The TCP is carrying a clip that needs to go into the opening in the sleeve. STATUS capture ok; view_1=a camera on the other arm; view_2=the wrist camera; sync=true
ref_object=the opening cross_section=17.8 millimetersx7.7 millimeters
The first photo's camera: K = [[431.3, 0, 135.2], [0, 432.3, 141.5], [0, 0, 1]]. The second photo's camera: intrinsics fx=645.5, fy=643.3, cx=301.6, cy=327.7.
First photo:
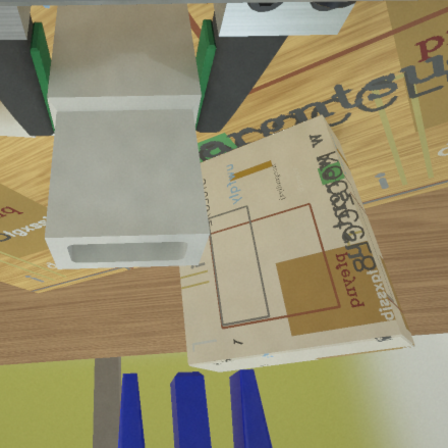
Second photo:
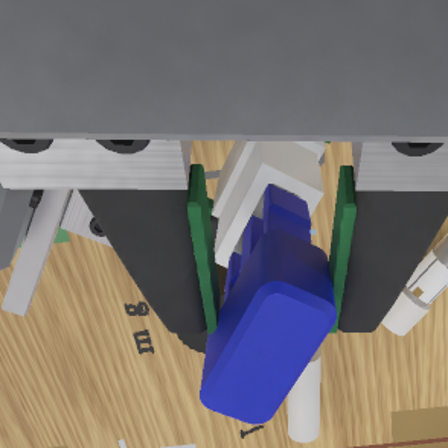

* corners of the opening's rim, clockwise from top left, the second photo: x=269, y=181, x=305, y=198, x=264, y=271, x=229, y=256
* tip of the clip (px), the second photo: x=267, y=231
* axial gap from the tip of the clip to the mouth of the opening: 17.0 mm
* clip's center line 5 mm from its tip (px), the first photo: x=189, y=423
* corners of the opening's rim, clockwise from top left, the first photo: x=66, y=244, x=189, y=241, x=183, y=260, x=72, y=263
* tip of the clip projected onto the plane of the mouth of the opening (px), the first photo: x=174, y=243
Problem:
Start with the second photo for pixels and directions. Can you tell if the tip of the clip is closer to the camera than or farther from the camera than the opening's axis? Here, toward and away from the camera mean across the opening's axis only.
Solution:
closer
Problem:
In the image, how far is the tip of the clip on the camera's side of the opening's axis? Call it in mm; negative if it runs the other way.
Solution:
7.5
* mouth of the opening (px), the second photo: x=266, y=228
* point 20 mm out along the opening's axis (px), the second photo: x=265, y=278
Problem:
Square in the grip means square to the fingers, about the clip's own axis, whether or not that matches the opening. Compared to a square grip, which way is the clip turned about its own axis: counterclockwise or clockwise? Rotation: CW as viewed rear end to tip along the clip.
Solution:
clockwise
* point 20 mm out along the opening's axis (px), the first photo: x=131, y=407
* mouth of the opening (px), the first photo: x=127, y=252
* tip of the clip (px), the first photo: x=185, y=375
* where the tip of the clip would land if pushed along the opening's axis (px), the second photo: x=267, y=192
